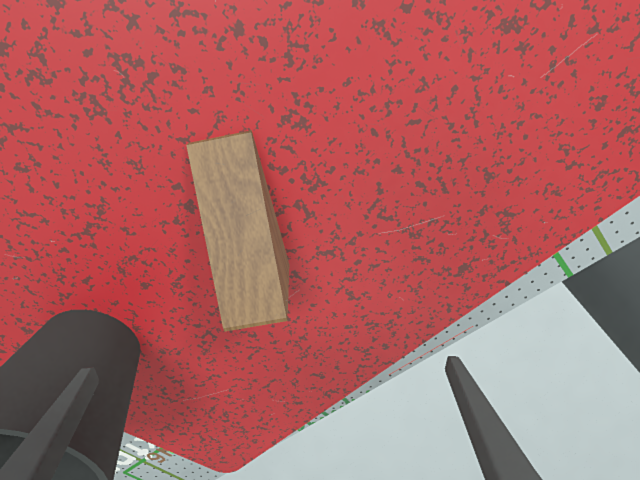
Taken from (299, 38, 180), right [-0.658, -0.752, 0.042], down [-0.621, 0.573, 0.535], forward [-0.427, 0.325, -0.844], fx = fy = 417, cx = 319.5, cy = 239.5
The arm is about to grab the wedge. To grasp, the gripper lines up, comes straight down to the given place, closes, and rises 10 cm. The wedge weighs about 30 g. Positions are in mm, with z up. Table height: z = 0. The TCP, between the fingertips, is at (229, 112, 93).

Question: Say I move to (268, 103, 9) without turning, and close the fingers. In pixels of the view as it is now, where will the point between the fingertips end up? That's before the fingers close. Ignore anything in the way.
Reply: (236, 156)

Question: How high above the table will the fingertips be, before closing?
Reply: 9 mm

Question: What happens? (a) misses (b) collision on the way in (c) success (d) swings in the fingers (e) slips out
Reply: e
